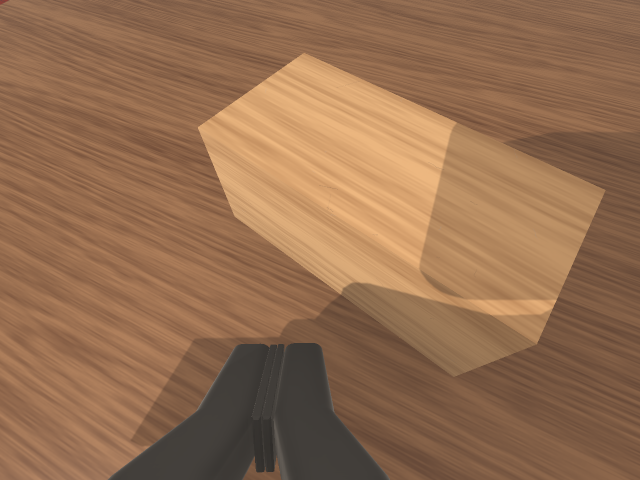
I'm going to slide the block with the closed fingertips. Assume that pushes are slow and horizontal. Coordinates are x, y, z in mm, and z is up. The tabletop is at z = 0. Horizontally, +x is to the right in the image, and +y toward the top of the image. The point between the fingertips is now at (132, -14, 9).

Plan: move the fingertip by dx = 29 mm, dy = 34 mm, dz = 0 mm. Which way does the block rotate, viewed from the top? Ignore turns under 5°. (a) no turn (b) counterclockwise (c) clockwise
b

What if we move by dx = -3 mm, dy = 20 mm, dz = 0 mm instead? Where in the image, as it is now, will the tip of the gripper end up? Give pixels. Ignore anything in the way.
(271, 286)

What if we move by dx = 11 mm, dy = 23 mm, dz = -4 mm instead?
(325, 278)
